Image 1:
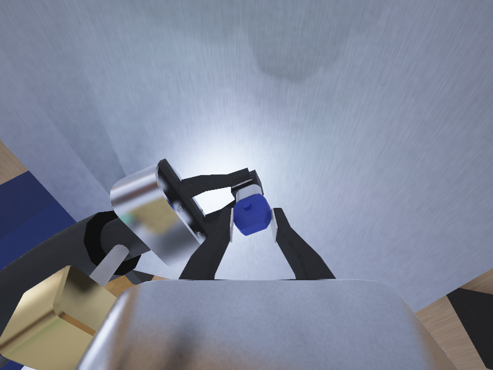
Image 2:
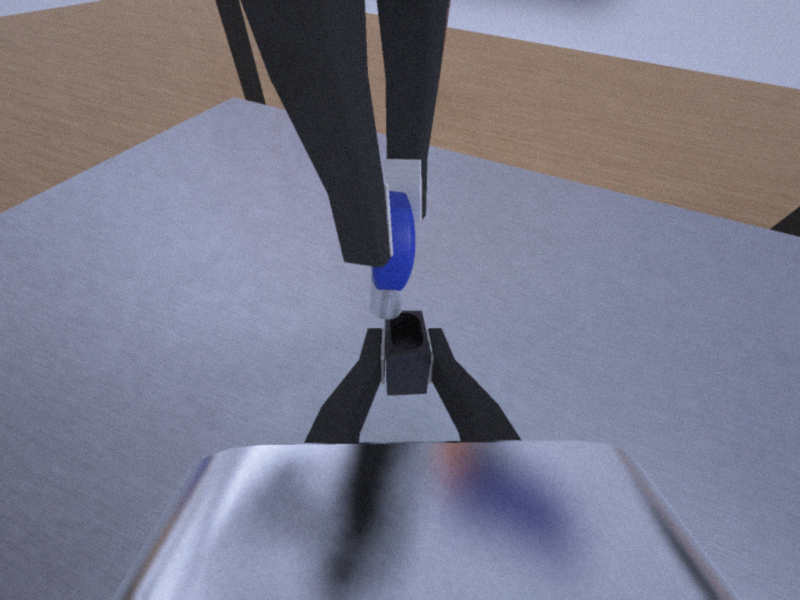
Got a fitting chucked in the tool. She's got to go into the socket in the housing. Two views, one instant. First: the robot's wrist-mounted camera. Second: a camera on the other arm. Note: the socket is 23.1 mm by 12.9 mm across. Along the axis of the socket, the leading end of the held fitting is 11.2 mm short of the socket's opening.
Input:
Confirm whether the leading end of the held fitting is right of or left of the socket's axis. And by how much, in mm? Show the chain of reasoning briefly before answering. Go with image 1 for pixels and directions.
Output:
Tip at (248, 191), socket at (247, 193)
Gap along the axis ≈ 11.2 mm
Pushed straight in, it lands at (247, 185)
Its miss has a component of 1.0 px right
Scale that way ≈ 1.08 px/mm
Offset = 1.0 / 1.08 = 0.9 mm
=> right, 0.9 mm

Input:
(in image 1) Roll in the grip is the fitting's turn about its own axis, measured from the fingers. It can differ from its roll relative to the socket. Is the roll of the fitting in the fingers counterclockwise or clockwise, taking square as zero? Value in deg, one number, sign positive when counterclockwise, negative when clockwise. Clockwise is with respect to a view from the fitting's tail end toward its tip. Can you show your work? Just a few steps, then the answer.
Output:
Across its tip, its midline runs from (237, 196) to (259, 187)
Square in the fingers, that would run from (236, 192) to (260, 191)
So it's rolled about 26° counterclockwise
=> 26

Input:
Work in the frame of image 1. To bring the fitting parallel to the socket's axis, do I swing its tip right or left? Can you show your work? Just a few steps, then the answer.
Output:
Tip at (248, 191)
30 mm back along its center line: (252, 217)
If it were straight, that would be at (250, 215)
The difference has a component of 1.4 px right
At about 1.38 px/mm, that's 1.4 / 1.38 = 1.0 mm
Its tail end leans asin(1.0 / 30) = 2° that way, so its tip points left
=> right

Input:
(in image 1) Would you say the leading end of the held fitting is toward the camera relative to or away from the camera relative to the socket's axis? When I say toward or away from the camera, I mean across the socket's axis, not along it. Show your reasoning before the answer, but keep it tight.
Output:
Image 1: tip at (248, 191), socket at (247, 193)
Image 2: tip at (384, 302), socket at (406, 330)
Let g be the gap along the axis, d the offset away from image 1's camera, and s the offset to the right in image 1
s ≈ 0.9 mm
In image 1 it looks -1.5 mm out along the axis: 0.57 g + 0.82 d = -1.5
In image 2 it looks 10.3 mm out along the axis: 0.75 g - 0.13 d + 0.64 s = 10.3
Solving: g = 11.3 mm, d = -9.7 mm
=> toward

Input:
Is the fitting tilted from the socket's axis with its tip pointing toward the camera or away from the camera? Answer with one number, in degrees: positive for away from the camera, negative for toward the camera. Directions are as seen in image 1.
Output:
-5

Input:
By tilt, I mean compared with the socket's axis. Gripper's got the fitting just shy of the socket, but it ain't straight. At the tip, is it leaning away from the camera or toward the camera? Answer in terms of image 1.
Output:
Toward
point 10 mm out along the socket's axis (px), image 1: (248, 200)
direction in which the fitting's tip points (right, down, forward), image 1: [-0.09, -0.59, 0.80]
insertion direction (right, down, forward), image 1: [-0.05, -0.52, 0.85]
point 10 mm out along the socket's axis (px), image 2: (407, 310)
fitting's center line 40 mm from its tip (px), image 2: (396, 200)
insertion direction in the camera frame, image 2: [-0.03, 0.82, 0.58]
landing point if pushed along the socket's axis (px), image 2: (384, 324)

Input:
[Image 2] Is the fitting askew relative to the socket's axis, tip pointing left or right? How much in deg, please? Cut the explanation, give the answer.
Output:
left, 5°

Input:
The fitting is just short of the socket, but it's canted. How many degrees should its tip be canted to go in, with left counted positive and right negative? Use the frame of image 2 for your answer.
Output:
-5°
